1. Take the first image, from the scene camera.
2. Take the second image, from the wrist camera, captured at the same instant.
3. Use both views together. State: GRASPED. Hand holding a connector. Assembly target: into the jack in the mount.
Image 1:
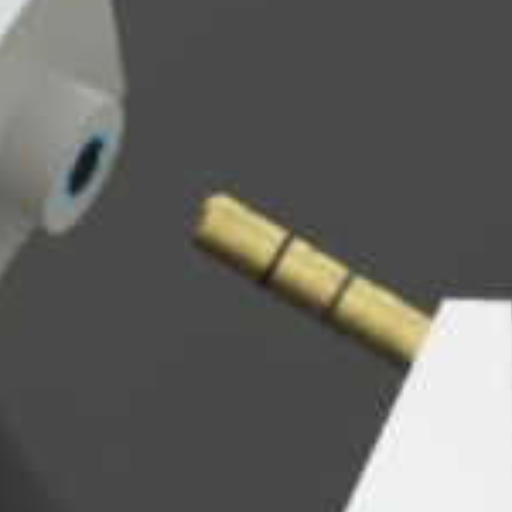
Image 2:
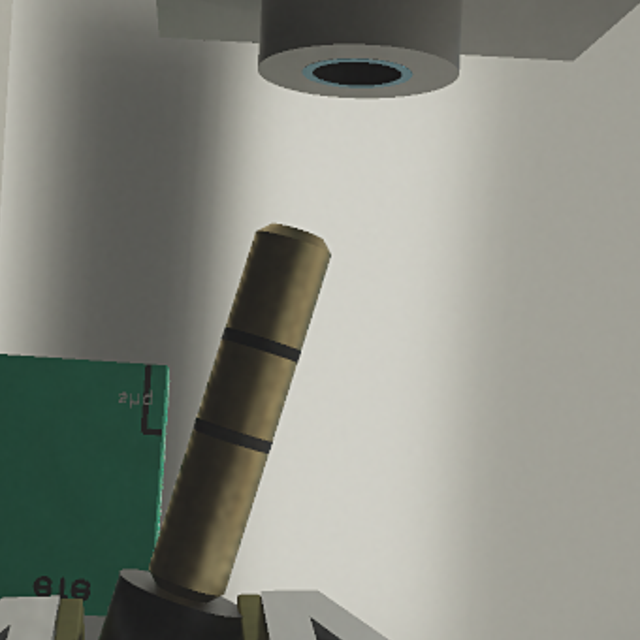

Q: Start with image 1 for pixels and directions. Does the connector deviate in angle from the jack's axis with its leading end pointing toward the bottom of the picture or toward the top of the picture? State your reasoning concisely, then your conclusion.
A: Leading end at [199, 215]
20 mm back along its center line: [362, 312]
If it were straight, that would be at [363, 297]
The difference has a component of 14.4 px toward the bottom of the picture
At about 9.53 px/mm, that's 14.4 / 9.53 = 1.5 mm
Its rear end leans asin(1.5 / 20) = 4° that way, so its leading end points toward the top of the picture
Answer: up
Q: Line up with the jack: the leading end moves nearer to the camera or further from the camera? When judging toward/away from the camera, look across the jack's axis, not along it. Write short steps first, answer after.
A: Image 1: leading end at [199, 215], jack at [84, 167]
Image 2: leading end at [297, 232], jack at [357, 73]
Let g be the gap along the axis, d the offset away from image 1's camera, and s the offset downward in image 1
s ≈ -0.9 mm
In image 1 it looks 13.2 mm out along the axis: 0.95 g + 0.33 d = 13.2
In image 2 it looks -4.0 mm across the axis (right is positive): -0.96 d - 0.28 s = -4.0
Solving: g = 12.4 mm, d = 4.4 mm
Answer: nearer
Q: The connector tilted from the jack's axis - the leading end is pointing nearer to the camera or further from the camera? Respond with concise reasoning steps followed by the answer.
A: If it were straight, the connector would be seen about 73° from end-on
It's seen about 86° from end-on
Its rear end leans 86 - 73 = 13° further from the camera, so its leading end points nearer to the camera
Answer: nearer
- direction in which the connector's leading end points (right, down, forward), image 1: [-0.86, -0.51, 0.08]
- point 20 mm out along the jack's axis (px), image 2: [342, 327]
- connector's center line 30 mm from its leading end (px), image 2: [182, 592]
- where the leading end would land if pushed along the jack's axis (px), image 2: [306, 79]
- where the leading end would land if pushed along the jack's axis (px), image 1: [100, 165]
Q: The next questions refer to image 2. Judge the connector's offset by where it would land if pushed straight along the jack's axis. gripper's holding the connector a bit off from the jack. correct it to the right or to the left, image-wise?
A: to the right
